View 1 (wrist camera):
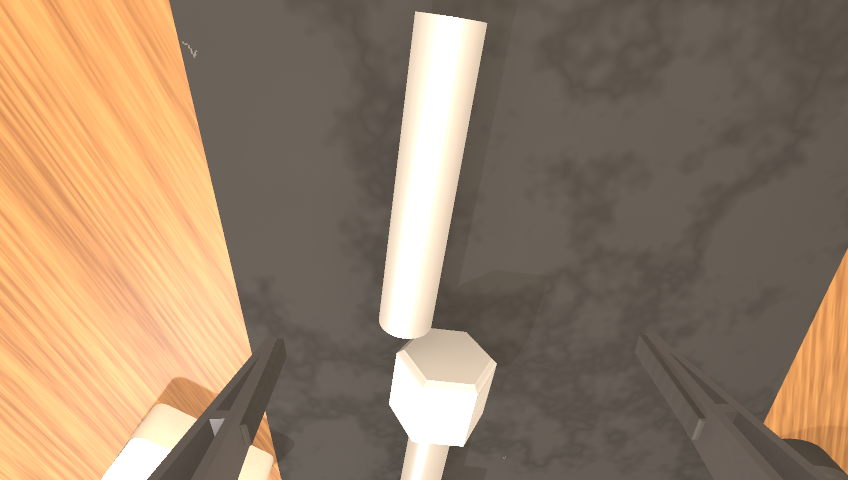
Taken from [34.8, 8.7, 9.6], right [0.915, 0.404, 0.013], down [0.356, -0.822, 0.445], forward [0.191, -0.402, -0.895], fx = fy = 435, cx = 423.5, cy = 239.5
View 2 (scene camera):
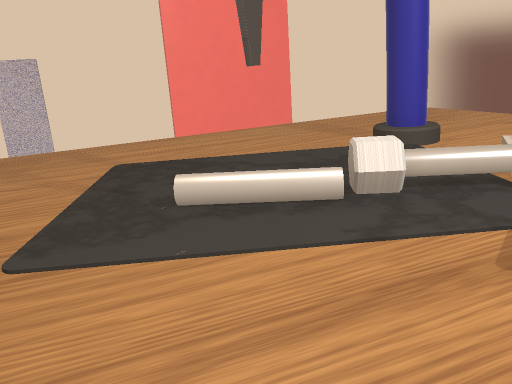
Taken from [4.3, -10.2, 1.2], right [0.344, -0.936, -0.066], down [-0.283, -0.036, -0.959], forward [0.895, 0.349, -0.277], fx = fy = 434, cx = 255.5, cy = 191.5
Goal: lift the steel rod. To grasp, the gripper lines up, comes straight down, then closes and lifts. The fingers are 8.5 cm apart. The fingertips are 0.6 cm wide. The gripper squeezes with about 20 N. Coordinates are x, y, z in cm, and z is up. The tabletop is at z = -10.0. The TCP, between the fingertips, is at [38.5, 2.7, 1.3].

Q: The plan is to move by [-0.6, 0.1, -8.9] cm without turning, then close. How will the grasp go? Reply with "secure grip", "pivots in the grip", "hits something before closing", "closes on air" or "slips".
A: slips

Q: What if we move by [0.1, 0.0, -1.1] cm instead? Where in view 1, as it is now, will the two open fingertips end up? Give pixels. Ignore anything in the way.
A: [301, 319] and [620, 316]

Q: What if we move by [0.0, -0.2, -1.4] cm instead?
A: [297, 317] and [609, 314]

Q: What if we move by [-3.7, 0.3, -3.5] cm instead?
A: [199, 220] and [488, 218]

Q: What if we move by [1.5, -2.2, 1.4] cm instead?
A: [304, 471] and [656, 466]

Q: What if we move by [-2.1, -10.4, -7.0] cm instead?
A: [221, 392] and [400, 390]

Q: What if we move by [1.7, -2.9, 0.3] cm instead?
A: [314, 449] and [627, 444]

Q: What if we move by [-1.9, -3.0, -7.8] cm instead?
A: [271, 261] and [473, 260]
